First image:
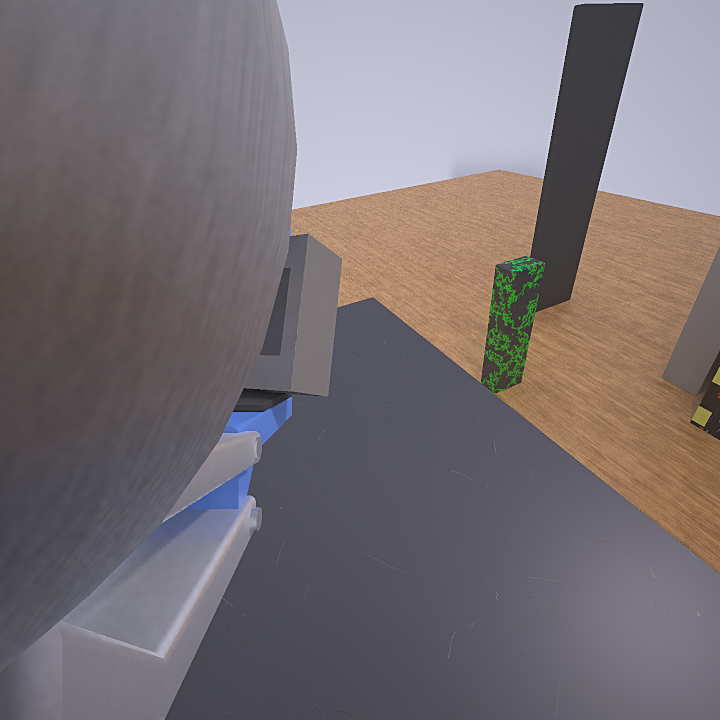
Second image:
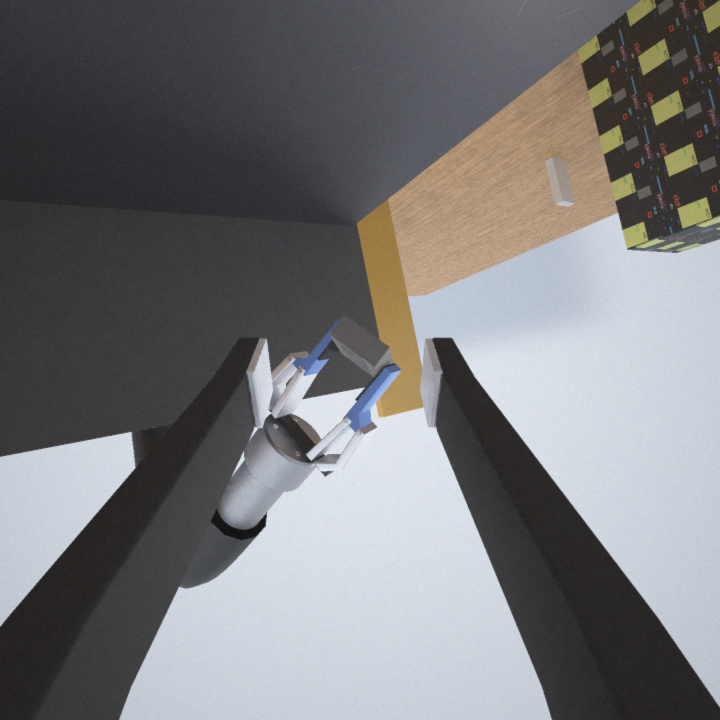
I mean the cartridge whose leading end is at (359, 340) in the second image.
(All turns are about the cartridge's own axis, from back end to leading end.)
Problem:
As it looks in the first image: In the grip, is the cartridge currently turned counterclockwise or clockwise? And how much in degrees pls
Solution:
Clockwise, 9°
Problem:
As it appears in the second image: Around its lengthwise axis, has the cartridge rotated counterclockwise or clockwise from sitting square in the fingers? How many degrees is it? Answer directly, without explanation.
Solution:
Counterclockwise, 9°
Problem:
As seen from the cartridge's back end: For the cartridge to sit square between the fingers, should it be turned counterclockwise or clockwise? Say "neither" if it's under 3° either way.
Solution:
Counterclockwise
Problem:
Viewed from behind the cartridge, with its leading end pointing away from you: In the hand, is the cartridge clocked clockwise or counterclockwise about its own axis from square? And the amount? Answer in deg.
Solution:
Clockwise, 9°
